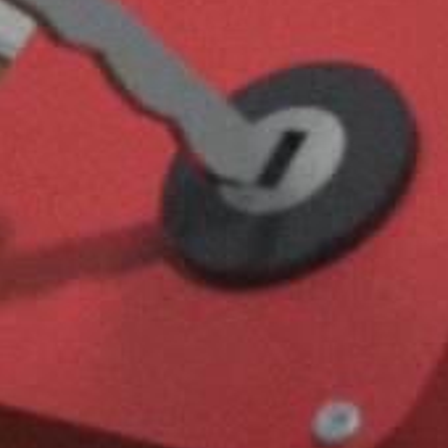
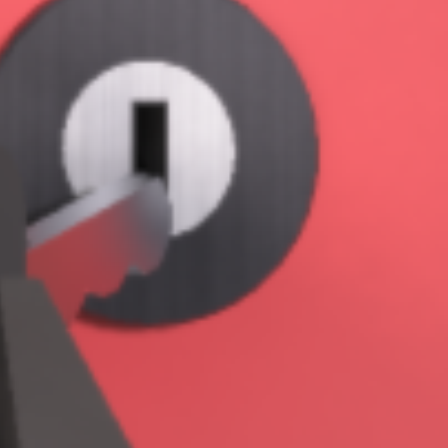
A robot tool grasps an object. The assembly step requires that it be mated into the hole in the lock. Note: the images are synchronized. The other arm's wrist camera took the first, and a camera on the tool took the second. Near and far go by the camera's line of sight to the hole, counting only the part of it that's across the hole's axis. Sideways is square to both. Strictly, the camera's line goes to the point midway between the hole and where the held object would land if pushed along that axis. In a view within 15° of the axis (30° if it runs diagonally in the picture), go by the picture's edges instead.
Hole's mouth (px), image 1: [280, 159]
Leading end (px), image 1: [251, 177]
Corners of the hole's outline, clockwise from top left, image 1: [286, 128], [310, 131], [275, 191], [251, 187]
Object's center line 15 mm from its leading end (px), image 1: [128, 66]
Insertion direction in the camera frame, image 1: [0.37, 0.53, 0.76]
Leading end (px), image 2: [156, 216]
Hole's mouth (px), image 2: [148, 149]
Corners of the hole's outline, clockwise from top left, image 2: [129, 99], [167, 99], [167, 199], [129, 199]
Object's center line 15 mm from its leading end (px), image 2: [86, 259]
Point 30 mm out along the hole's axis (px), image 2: [215, 253]
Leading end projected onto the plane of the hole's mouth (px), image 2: [152, 208]
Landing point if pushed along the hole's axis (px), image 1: [262, 194]
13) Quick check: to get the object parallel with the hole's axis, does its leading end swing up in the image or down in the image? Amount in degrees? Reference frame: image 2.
1° up
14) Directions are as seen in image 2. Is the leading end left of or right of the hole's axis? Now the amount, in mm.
0.2 mm right
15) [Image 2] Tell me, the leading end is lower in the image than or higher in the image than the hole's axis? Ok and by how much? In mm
4.2 mm lower
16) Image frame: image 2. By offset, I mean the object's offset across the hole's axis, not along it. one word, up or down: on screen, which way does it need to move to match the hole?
up
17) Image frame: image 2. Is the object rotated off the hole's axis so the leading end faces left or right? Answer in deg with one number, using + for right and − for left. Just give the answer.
+26
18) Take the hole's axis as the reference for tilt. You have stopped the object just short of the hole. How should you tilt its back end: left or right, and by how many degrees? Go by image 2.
Right, 26°
